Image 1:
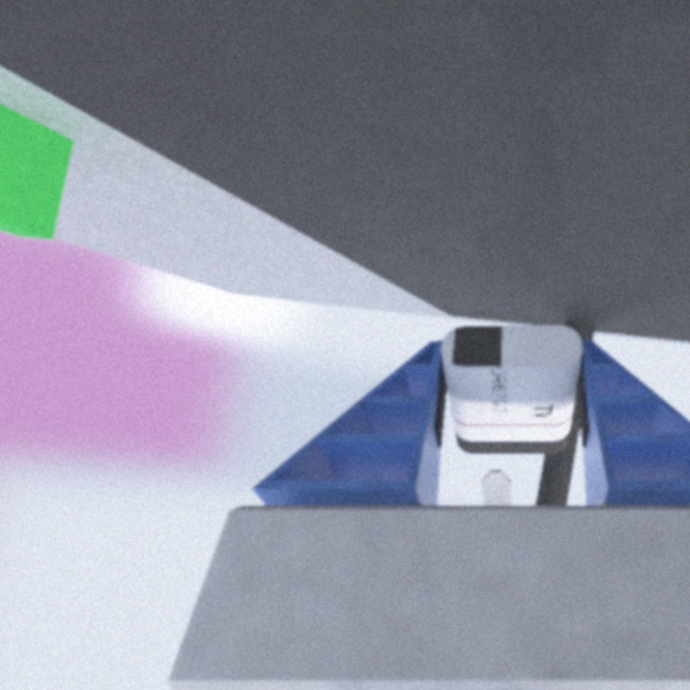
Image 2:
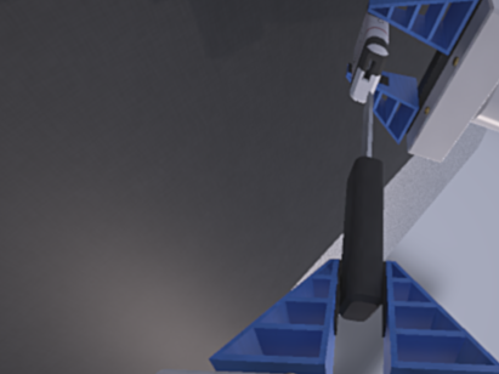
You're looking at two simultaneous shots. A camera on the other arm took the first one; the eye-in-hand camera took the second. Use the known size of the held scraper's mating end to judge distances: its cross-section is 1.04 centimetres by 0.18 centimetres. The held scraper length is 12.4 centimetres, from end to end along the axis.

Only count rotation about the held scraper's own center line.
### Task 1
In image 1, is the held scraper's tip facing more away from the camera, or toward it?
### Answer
toward
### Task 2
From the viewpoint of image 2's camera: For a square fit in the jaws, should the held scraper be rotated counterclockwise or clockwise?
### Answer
counterclockwise
